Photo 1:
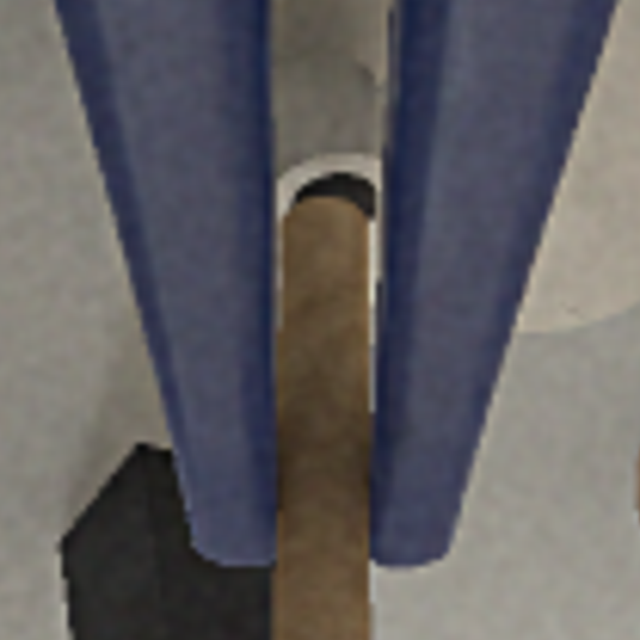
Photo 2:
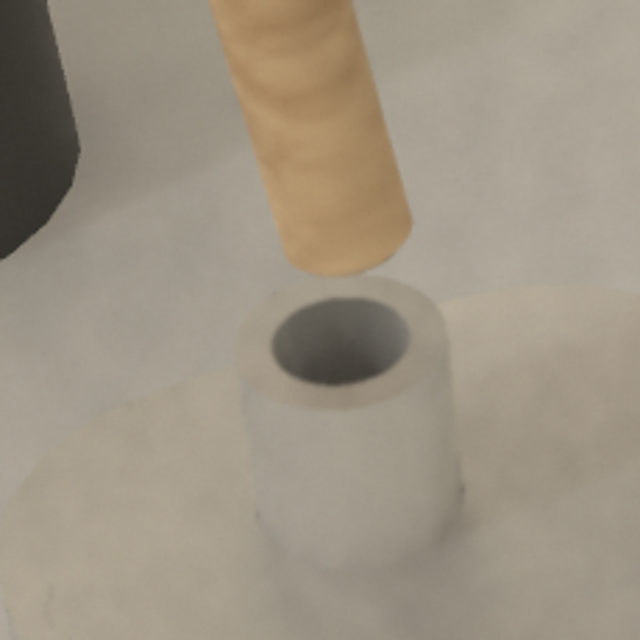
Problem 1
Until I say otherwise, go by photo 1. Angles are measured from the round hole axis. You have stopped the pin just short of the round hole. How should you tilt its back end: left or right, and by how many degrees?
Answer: Right, 9.2°

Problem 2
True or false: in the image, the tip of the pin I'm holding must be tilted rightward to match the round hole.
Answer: False

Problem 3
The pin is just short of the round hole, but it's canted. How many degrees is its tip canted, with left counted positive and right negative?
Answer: -9.2°

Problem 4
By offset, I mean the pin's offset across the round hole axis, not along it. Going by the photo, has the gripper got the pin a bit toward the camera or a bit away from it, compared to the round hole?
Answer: A bit toward the camera, 2.5 mm.

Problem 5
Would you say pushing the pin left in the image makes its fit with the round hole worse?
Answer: Yes

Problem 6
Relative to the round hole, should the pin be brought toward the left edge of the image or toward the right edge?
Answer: It should be brought toward the right edge.

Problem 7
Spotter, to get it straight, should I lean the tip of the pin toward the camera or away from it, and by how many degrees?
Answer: Away from the camera, 1.6°
